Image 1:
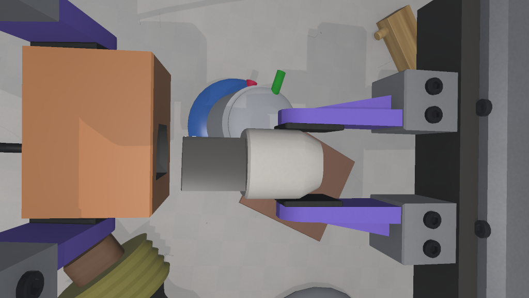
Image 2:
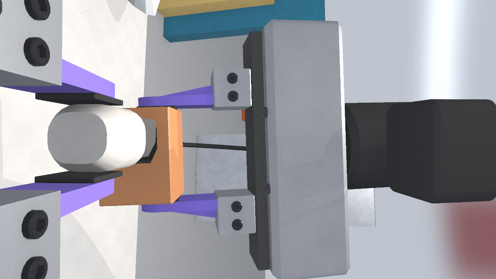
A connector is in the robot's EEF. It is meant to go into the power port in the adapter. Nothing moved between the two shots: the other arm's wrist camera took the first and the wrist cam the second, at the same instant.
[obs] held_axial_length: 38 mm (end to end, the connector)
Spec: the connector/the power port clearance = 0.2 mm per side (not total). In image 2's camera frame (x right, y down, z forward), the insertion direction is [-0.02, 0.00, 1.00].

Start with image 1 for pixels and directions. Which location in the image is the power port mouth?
(162, 150)

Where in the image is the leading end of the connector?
(183, 162)

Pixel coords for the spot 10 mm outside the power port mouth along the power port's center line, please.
(199, 150)

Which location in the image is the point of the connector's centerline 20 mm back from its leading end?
(254, 163)

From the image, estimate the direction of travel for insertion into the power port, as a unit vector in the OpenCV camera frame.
[-0.99, -0.02, -0.12]

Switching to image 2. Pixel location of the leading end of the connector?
(131, 138)

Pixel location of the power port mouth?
(133, 145)

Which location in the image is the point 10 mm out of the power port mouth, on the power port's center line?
(124, 146)

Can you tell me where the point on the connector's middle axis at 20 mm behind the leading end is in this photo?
(107, 138)

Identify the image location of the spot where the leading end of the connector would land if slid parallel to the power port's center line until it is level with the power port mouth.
(136, 138)

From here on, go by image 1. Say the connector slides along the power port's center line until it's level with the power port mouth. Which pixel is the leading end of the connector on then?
(161, 161)

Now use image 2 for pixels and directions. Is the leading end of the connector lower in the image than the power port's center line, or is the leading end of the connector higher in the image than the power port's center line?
higher

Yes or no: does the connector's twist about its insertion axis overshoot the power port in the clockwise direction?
Yes

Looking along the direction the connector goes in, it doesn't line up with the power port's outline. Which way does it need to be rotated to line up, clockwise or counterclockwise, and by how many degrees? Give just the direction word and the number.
counterclockwise 2.1

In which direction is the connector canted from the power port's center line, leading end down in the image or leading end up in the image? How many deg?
0.6 deg down

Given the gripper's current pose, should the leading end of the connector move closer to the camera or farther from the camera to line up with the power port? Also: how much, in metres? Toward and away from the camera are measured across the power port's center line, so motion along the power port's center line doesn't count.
0.002 m farther

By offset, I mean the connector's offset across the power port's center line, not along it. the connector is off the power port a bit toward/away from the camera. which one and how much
toward, 2 mm

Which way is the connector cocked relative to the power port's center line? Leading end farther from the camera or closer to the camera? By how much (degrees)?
3.3 deg closer

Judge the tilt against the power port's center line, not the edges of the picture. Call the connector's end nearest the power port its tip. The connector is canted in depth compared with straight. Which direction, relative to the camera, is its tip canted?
Toward the camera

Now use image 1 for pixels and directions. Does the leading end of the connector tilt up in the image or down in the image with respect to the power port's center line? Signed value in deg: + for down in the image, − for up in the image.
-0.4
